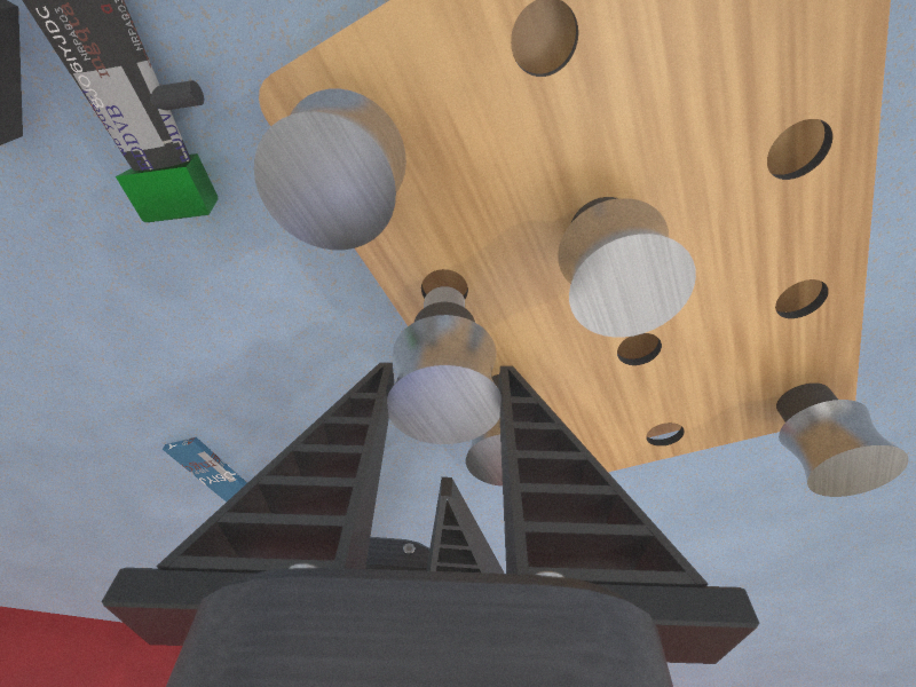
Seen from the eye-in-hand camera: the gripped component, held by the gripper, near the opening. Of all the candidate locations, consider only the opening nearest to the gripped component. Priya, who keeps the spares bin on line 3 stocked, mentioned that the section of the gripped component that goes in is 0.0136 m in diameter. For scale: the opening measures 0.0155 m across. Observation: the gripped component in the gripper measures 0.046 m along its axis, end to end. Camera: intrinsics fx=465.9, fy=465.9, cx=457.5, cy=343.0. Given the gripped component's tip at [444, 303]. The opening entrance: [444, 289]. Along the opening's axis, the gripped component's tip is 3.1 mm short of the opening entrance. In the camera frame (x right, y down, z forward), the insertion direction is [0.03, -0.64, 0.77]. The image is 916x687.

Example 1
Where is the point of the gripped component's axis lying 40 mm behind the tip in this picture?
[444, 391]

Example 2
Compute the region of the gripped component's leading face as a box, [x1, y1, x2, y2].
[424, 286, 464, 318]

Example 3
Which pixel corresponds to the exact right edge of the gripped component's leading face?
[464, 304]

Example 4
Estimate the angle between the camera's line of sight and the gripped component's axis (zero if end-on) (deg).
35°

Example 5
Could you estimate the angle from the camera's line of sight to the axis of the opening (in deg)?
34°

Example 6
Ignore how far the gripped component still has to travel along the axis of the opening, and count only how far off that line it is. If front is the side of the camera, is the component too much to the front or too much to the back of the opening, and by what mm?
Too much to the back, 3.2 mm.

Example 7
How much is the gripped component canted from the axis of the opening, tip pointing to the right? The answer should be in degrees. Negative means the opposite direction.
-3

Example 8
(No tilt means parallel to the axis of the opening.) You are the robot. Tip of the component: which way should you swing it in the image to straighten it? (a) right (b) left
a
